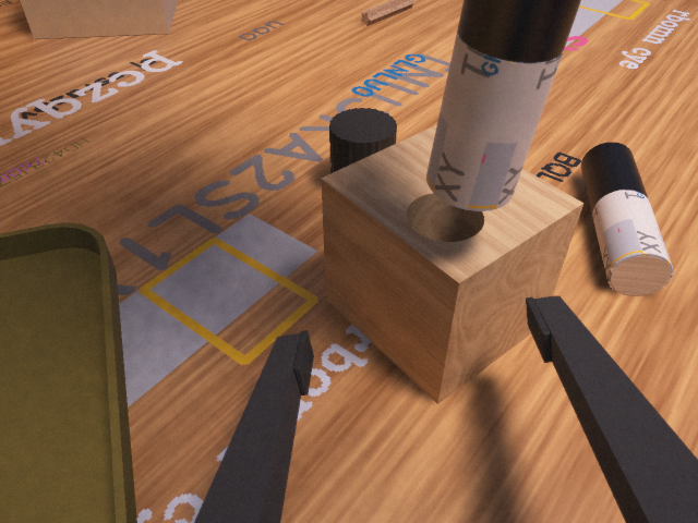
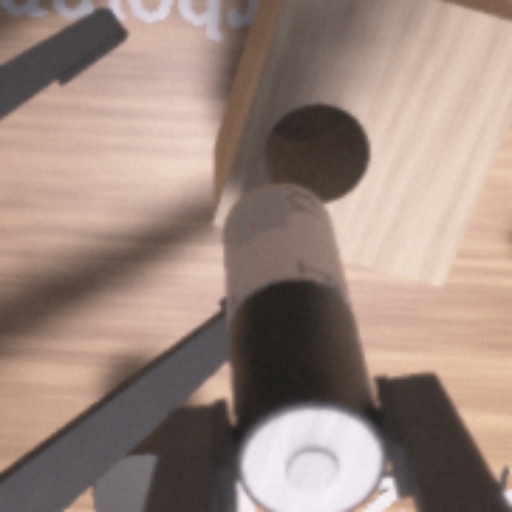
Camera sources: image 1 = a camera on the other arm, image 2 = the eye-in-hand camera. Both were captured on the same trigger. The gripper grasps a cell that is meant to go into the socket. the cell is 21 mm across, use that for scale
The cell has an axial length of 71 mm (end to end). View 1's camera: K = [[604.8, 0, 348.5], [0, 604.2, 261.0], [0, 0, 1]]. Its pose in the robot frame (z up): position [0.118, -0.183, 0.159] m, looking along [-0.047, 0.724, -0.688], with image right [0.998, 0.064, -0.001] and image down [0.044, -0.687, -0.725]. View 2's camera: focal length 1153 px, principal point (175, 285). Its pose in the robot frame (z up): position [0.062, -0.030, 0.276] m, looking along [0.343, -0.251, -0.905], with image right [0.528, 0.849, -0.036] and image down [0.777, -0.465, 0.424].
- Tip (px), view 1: (469, 183)
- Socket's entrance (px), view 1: (445, 216)
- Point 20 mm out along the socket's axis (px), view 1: (453, 154)
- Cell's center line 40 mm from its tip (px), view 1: (515, 18)
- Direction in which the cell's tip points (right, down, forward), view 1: [-0.08, 0.70, 0.70]
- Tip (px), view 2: (277, 232)
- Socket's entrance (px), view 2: (317, 155)
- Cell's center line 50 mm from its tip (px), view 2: (299, 382)
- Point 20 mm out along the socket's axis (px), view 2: (325, 189)
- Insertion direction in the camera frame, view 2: [0.04, -0.42, 0.90]
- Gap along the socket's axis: 19.9 mm
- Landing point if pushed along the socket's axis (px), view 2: (273, 196)
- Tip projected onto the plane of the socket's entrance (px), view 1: (459, 245)

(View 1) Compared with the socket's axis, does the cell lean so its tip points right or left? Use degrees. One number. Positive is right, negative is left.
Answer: -5

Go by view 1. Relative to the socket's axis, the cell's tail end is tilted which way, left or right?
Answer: Right

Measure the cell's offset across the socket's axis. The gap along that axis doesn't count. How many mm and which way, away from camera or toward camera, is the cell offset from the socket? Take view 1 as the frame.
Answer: 11.4 mm toward the camera.

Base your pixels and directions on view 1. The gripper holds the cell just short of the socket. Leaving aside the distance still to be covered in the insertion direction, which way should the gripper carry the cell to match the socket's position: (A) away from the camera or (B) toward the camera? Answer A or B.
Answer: A

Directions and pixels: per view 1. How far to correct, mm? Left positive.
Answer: 4.9 mm
